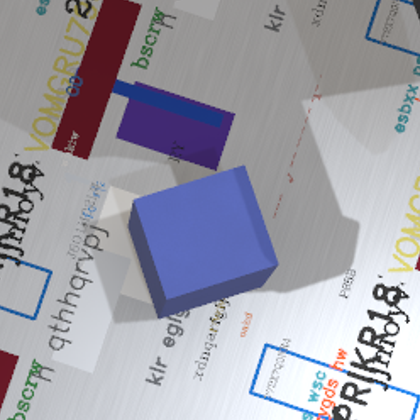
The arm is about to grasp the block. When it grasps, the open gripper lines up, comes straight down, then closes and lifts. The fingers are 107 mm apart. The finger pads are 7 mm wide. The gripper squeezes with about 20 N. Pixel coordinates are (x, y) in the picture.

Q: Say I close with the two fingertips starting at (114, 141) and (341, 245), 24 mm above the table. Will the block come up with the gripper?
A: No.
